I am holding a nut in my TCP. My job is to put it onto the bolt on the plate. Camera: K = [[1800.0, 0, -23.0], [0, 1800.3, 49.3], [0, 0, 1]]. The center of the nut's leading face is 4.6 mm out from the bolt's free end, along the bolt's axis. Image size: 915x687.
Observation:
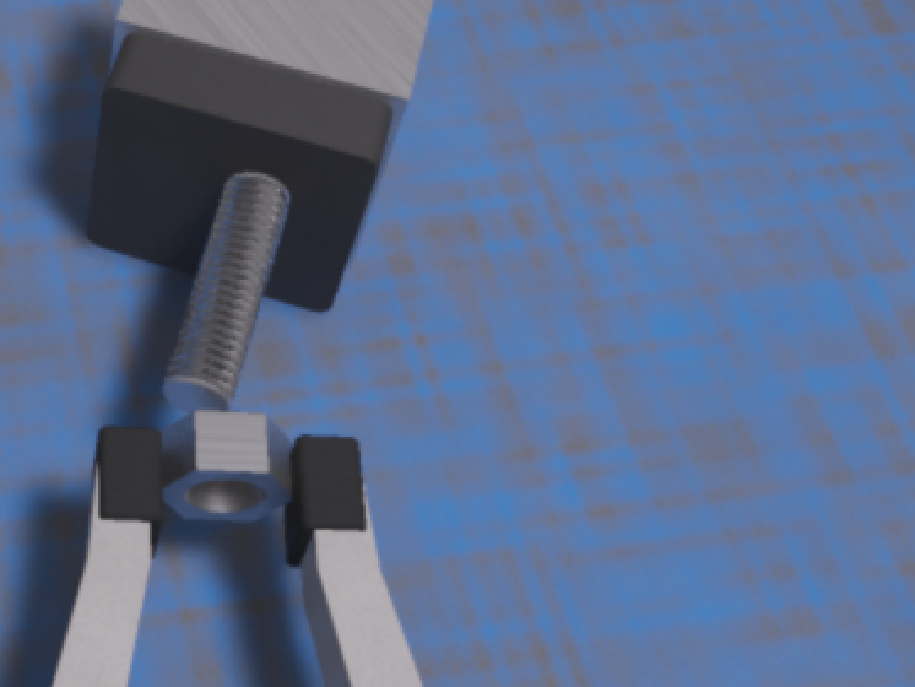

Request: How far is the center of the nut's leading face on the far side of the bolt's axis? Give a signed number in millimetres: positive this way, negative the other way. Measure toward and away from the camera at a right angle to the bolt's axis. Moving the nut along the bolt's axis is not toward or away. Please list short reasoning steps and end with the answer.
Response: Leading end at (222, 436), bolt at (195, 399)
Gap along the axis ≈ 4.6 mm
Pushed straight on, it lands at (229, 412)
Its miss has a component of 1.7 px further from the camera
Scale that way ≈ 2.85 px/mm
Offset = 1.7 / 2.85 = 0.6 mm
Answer: +0.6
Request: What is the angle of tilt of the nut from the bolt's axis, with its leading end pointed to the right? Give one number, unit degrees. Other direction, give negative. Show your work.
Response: Leading end at (222, 436)
10 mm back along its center line: (225, 494)
If it were straight, that would be at (207, 491)
The difference has a component of 18.4 px to the right
At about 6.42 px/mm, that's 18.4 / 6.42 = 2.9 mm
Its tail end leans asin(2.9 / 10) = 17° that way, so its leading end points to the left
Answer: -17
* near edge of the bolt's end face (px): (200, 383)
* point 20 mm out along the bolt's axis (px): (163, 508)
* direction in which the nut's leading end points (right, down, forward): [0.04, -0.80, 0.60]
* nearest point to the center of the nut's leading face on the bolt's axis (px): (188, 423)
